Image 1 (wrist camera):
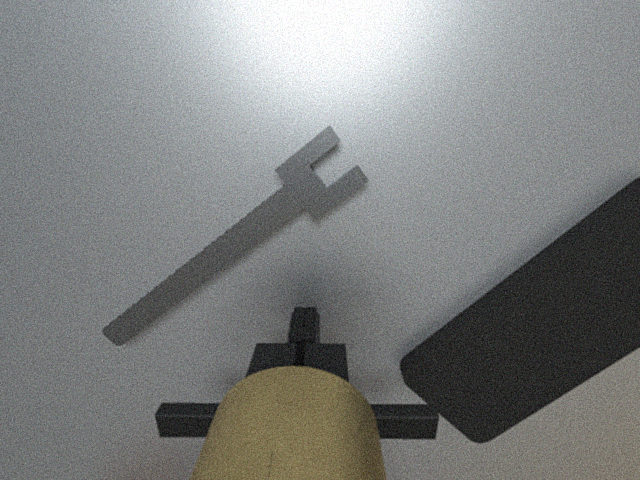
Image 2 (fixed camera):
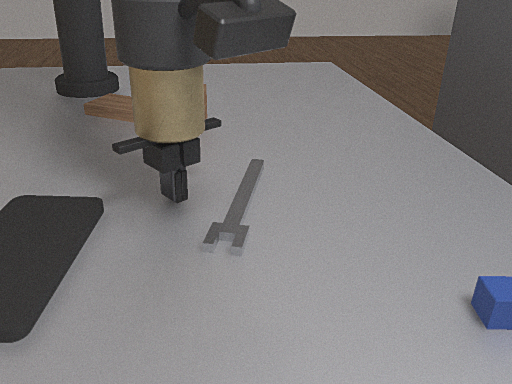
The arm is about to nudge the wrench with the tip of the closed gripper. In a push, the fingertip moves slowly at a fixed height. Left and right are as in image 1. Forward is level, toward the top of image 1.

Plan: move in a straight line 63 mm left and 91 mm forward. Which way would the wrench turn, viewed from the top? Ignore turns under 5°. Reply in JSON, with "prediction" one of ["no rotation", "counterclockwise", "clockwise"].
{"prediction": "counterclockwise"}

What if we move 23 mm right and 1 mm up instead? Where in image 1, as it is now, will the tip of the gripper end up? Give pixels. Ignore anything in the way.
[350, 328]

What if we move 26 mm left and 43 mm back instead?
[263, 390]
